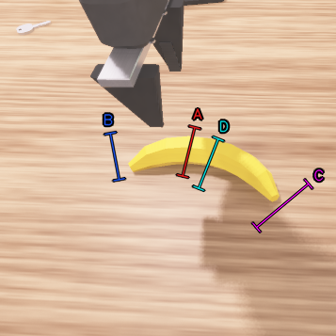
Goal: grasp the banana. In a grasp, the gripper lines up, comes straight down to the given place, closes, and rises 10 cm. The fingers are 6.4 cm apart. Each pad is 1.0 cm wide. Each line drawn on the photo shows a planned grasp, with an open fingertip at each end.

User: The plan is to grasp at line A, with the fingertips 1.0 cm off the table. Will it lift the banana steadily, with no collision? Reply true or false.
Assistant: true
